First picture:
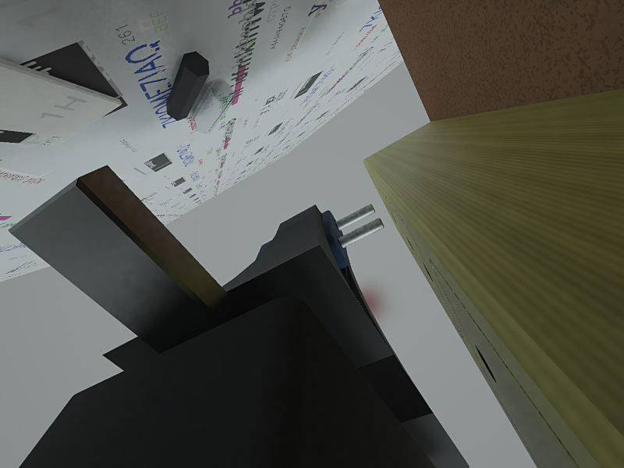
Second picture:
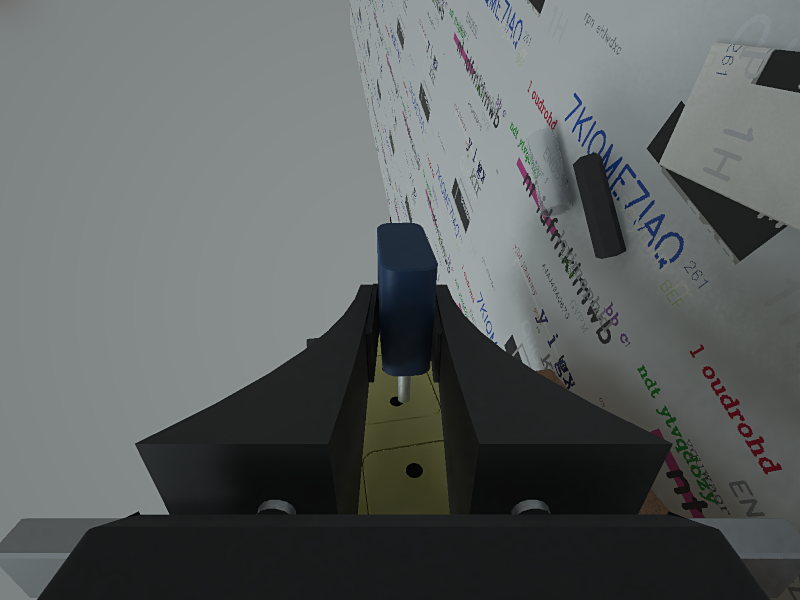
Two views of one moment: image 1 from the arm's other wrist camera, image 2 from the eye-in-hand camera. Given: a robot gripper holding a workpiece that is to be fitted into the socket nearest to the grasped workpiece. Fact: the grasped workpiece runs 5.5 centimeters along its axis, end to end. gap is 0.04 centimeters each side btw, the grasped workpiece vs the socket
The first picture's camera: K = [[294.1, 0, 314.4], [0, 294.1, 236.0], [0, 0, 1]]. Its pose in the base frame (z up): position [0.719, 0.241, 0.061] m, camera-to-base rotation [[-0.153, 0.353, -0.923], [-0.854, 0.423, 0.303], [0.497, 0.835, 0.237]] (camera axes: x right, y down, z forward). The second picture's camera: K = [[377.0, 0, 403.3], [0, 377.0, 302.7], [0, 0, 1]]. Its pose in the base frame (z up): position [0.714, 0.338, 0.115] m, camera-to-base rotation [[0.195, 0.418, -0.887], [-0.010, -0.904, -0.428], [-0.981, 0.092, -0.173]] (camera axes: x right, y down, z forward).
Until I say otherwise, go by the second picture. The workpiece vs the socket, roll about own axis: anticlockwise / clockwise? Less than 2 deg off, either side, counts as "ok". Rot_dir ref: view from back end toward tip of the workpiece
clockwise

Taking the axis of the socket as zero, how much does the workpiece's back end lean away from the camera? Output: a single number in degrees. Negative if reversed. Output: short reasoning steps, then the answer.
Tip at [401, 380]
50 mm back along its center line: [404, 257]
If it were straight, that would be at [401, 255]
The difference has a component of 2.2 px nearer to the camera
At about 1.26 px/mm, that's 2.2 / 1.26 = 1.7 mm
Its back end leans asin(1.7 / 50) = 2° that way, so its tip points further from the camera
Answer: -2

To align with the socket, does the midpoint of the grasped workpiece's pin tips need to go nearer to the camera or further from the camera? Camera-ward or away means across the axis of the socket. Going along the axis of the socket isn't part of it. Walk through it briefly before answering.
The second picture: tip at [401, 380], socket at [392, 383]
The first picture: tip at [377, 214], socket at [390, 212]
Let g be the gap along the axis, d the offset away from the second picture's camera, and s the offset to the right in the second picture
s ≈ 3.5 mm
In the second picture it looks 1.1 mm out along the axis: 0.75 g + 0.66 d - 0.01 s = 1.1
In the first picture it looks 4.8 mm out along the axis: 1.0 g + 0.02 d - 0.01 s = 4.8
Solving: g = 4.9 mm, d = -3.9 mm
Answer: further

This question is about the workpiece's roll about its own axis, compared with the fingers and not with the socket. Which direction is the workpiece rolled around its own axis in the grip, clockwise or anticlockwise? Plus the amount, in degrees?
anticlockwise, 6 deg

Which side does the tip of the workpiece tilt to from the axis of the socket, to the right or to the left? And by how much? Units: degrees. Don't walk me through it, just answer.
left, 1 deg

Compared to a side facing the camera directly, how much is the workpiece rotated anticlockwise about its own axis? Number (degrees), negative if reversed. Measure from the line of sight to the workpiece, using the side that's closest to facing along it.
+7
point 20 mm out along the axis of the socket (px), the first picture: [347, 233]
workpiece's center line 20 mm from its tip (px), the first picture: [334, 236]
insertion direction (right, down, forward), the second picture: [-0.01, 0.87, 0.49]
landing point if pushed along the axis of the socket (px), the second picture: [401, 390]
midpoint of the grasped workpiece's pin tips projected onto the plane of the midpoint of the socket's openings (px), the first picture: [388, 208]

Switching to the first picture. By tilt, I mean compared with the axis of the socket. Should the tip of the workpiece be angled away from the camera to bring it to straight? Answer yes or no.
no

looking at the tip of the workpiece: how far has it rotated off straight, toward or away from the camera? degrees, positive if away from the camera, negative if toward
+2°
